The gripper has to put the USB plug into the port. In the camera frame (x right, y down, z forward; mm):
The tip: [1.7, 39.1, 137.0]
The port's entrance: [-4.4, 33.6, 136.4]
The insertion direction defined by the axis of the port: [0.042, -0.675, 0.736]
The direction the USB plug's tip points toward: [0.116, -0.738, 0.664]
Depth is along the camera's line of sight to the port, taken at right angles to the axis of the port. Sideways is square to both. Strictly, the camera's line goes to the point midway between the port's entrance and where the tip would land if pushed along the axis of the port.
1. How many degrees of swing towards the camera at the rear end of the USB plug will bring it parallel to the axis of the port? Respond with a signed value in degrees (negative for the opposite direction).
6
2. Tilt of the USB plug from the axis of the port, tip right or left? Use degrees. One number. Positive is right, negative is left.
4
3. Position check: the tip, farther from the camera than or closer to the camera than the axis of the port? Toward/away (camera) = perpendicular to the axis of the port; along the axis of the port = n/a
Farther
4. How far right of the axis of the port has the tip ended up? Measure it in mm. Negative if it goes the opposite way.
6
